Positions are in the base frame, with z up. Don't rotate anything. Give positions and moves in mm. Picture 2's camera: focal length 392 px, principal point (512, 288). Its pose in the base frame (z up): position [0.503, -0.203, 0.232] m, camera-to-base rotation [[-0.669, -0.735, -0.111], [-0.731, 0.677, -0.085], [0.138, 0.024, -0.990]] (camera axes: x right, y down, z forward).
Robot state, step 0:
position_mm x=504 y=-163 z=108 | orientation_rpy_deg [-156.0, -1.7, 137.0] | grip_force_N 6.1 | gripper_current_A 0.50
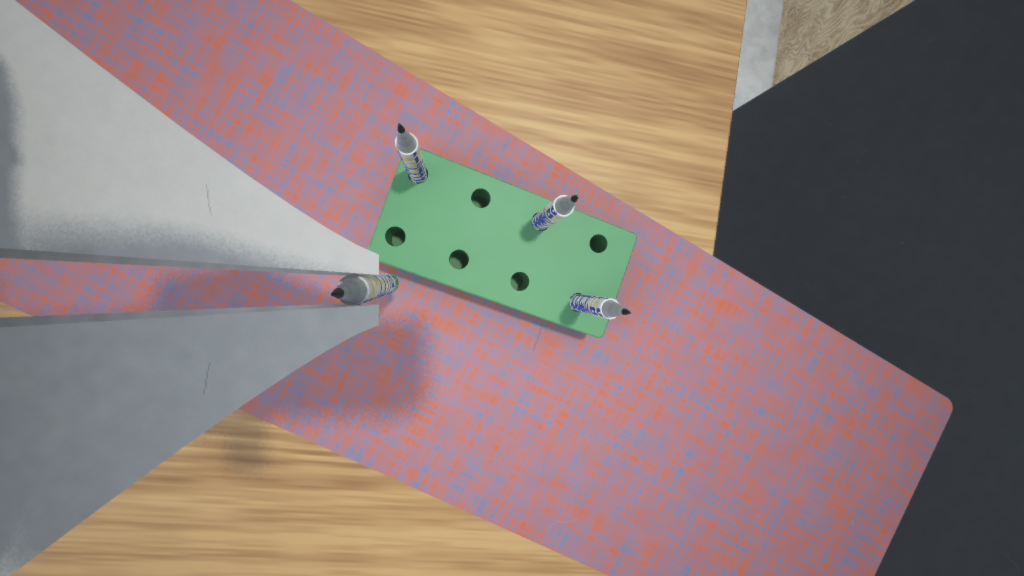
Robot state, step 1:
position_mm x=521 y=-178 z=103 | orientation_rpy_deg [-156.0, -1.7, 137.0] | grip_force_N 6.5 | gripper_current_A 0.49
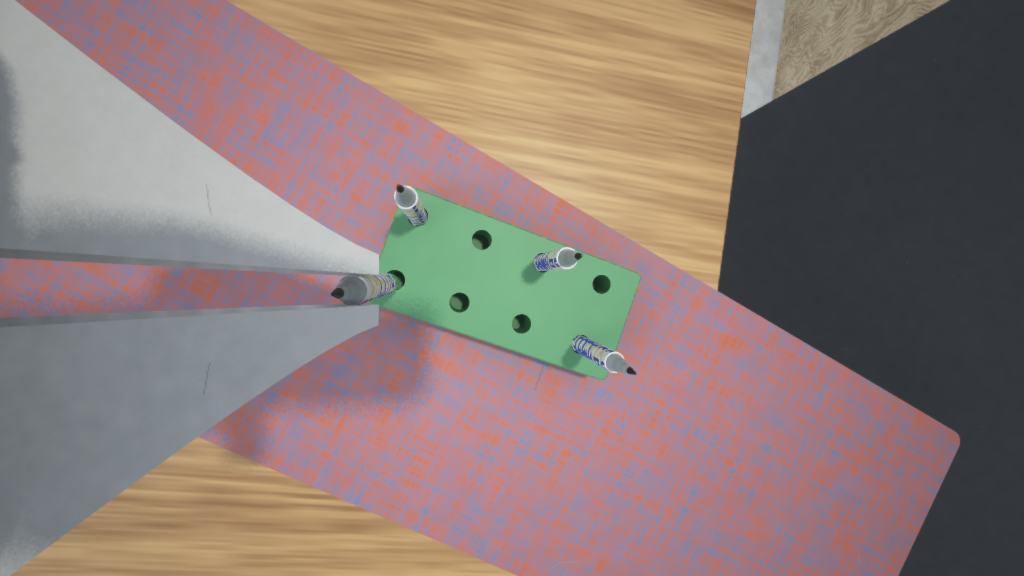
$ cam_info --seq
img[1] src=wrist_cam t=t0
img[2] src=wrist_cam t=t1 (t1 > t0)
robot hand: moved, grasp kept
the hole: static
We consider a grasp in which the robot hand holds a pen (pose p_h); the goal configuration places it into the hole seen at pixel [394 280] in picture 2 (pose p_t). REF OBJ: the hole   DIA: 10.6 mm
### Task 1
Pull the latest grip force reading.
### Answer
6.5 N
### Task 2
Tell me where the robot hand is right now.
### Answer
x=521 y=-178 z=103
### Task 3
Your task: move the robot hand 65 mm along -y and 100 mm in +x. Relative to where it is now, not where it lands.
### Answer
x=100 y=-65 z=0
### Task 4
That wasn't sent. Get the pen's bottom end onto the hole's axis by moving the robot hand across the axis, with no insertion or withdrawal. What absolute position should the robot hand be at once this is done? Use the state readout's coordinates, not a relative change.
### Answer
x=522 y=-179 z=103
